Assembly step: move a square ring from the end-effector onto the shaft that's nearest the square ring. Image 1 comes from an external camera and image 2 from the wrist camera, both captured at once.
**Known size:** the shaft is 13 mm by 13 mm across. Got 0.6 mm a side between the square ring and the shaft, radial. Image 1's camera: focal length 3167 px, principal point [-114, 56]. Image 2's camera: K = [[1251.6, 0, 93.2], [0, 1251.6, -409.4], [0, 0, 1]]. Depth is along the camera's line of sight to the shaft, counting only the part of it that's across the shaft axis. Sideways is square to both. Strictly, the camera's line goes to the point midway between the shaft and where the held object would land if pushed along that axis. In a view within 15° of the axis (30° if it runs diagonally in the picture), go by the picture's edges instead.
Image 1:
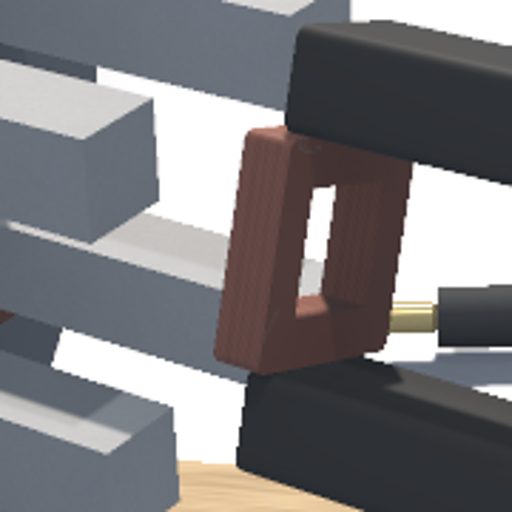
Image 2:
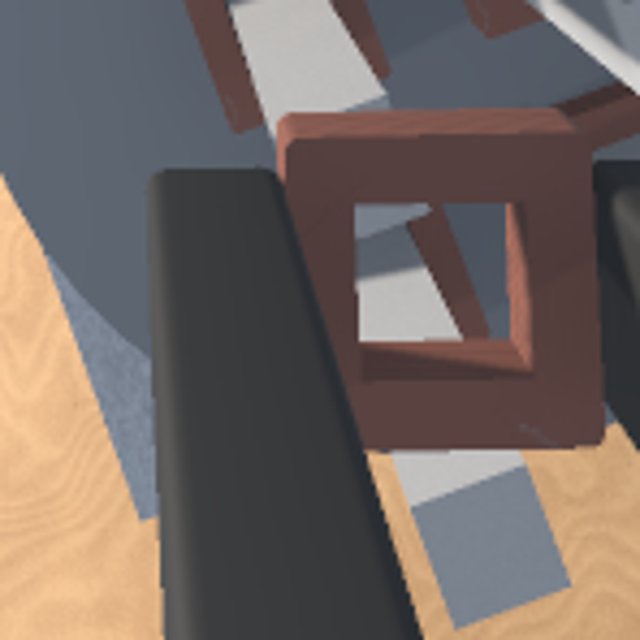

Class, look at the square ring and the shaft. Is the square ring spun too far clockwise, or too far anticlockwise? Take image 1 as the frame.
clockwise
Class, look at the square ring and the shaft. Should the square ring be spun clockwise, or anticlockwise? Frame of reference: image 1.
anticlockwise
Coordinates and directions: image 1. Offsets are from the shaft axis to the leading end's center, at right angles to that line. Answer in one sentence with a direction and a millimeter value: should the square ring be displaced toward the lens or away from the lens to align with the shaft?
It should be displaced 2.3 mm toward the lens.
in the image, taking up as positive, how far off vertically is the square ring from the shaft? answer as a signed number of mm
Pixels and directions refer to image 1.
-2.0 mm
